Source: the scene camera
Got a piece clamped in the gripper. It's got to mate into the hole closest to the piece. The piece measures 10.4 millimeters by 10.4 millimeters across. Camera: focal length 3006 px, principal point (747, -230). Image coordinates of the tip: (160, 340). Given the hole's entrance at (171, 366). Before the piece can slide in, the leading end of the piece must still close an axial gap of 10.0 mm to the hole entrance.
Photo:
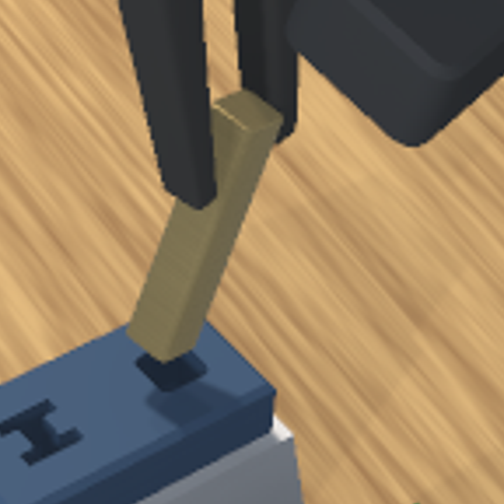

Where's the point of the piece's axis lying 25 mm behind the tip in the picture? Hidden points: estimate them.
(200, 234)
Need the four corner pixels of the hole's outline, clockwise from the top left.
(131, 360), (178, 337), (212, 371), (164, 395)
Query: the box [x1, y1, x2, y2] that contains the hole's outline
[131, 337, 212, 395]
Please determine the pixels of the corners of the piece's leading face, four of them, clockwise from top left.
(121, 333), (158, 315), (198, 347), (161, 365)
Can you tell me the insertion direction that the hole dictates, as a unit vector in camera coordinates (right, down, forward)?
[-0.17, 0.82, 0.55]
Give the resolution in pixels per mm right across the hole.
5.3
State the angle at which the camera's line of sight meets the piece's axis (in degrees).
54.5 degrees
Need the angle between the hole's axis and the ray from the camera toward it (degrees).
44.1 degrees
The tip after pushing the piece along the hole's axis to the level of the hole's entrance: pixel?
(157, 378)
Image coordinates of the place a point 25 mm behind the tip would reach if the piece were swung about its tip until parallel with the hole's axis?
(168, 242)
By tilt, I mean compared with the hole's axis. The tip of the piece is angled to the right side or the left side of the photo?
It is angled to the left side.
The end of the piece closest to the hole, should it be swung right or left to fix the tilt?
It should be swung right.
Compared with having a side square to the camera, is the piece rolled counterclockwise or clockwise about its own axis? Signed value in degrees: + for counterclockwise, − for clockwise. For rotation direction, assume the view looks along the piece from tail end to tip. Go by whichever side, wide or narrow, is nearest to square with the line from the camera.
-29.8
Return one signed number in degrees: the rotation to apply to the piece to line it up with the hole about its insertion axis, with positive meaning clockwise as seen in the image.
11.3
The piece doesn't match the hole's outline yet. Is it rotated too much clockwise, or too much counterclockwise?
It's rotated too much counterclockwise.
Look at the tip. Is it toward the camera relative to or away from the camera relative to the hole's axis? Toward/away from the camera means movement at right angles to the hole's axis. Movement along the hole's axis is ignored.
toward
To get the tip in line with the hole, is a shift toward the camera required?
no
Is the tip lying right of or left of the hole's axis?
left
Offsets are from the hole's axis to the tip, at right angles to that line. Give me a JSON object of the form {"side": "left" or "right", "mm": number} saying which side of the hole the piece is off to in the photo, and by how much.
{"side": "left", "mm": 2.6}
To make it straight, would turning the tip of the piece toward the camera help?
No
